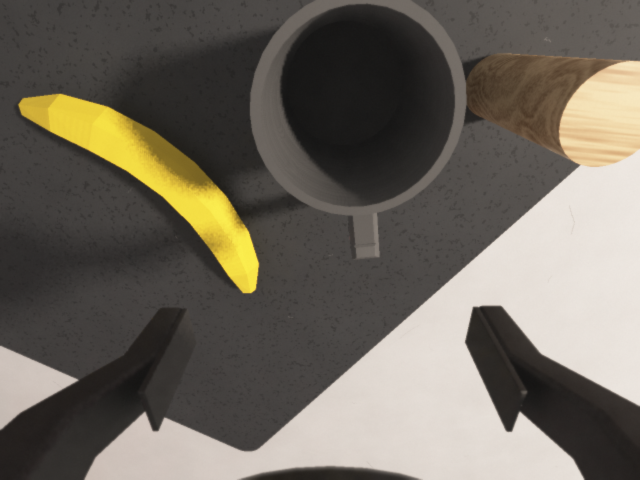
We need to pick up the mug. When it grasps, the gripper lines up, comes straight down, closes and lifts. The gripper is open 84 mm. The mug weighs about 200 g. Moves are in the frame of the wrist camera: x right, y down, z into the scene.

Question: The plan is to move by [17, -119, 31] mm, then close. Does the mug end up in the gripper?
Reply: No

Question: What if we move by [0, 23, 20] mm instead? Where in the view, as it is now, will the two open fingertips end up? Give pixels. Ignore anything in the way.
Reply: [212, 375] and [445, 374]

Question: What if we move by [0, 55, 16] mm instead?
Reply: [209, 469] and [448, 470]

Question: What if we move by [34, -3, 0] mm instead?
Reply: [304, 317] and [581, 315]
